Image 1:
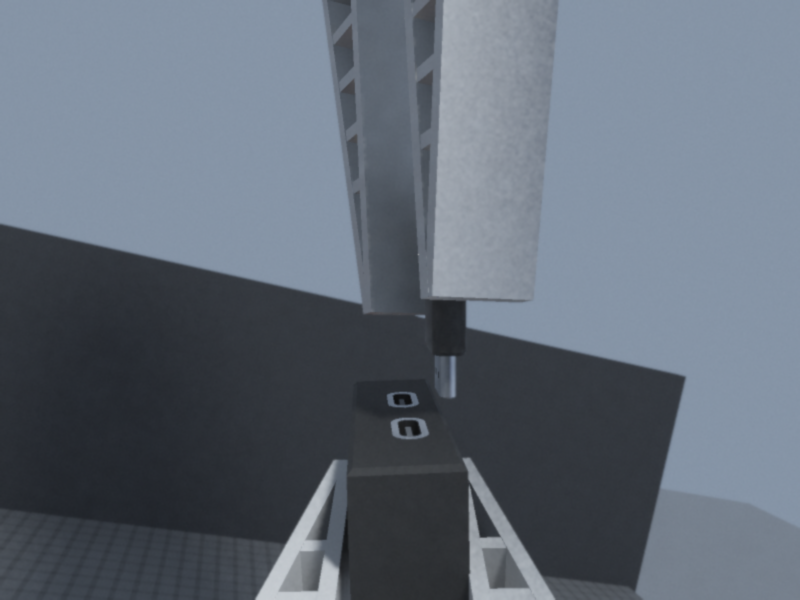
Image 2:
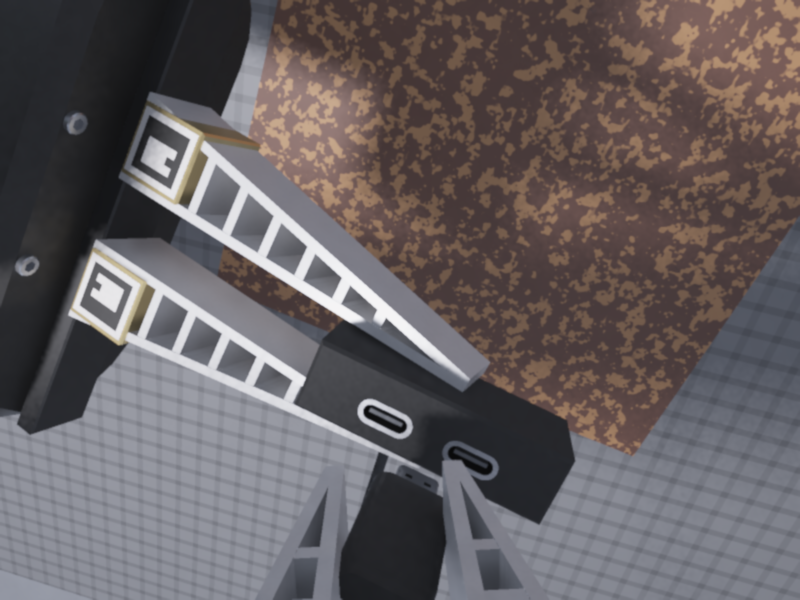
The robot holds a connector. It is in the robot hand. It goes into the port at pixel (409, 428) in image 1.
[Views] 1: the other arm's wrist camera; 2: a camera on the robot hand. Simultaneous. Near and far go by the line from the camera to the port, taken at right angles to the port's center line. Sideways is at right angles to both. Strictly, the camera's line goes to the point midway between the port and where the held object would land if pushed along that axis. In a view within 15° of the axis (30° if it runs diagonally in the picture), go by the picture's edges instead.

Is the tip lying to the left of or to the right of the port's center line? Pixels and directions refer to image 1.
Right
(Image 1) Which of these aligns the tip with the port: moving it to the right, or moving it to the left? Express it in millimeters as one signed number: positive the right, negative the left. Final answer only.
-5.5
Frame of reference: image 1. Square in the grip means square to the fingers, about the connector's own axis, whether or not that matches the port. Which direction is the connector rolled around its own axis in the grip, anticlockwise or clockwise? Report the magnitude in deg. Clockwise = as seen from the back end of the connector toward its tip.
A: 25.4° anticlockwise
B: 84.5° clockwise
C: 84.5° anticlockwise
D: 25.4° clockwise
D
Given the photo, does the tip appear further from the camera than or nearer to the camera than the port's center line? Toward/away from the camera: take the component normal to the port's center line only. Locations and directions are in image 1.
Further
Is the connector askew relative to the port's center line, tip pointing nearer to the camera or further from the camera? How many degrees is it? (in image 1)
Nearer, 0.2°
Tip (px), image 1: [445, 393]
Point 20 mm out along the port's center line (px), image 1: [405, 288]
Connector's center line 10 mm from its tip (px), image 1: [444, 330]
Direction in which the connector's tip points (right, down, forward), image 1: [0.01, 1.00, 0.08]
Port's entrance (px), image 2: [385, 418]
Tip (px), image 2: [418, 477]
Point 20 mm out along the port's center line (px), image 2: [361, 466]
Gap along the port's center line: 2.6 mm
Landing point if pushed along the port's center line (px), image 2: [419, 471]
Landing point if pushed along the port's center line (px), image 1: [445, 408]
